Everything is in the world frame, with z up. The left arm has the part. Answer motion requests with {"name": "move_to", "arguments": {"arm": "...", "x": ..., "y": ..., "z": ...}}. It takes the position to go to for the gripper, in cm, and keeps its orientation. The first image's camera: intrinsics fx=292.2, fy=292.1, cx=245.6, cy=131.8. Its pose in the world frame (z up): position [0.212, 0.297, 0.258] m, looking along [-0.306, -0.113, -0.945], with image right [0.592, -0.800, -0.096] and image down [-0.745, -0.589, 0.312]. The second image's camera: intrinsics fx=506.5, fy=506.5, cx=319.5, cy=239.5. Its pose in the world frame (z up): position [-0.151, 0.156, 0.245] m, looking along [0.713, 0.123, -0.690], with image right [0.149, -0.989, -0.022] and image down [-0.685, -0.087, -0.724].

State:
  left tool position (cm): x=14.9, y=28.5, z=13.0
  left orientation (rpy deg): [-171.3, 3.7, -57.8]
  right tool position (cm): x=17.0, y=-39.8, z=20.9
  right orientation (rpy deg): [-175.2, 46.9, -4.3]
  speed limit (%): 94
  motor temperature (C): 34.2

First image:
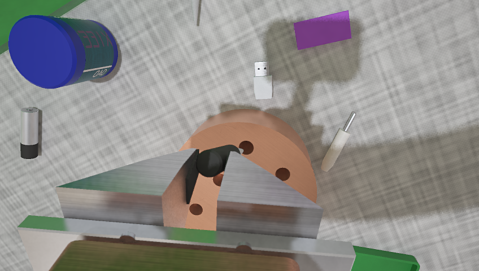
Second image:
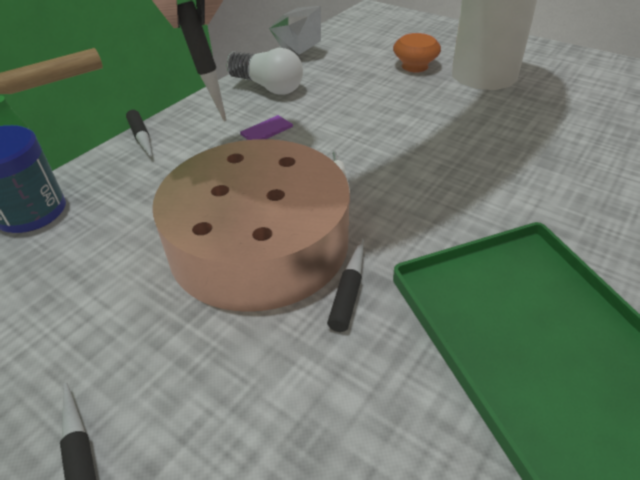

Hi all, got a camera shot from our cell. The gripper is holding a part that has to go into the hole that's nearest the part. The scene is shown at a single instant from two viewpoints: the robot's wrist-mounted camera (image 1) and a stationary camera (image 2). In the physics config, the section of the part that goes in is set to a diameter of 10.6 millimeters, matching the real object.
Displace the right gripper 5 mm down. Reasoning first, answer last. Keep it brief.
Now at x=17.0, y=-39.8, z=20.9
Move by x=0.0, y=0.0, z=-0.5
x: 17.0 + 0.0 = 17.0
y: -39.8 + 0.0 = -39.8
z: 20.9 - 0.5 = 20.4
Answer: {"name": "move_to", "arguments": {"arm": "right", "x": 17.0, "y": -39.8, "z": 20.4}}

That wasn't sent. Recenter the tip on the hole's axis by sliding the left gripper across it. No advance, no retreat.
{"name": "move_to", "arguments": {"arm": "left", "x": 14.3, "y": 28.0, "z": 13.0}}
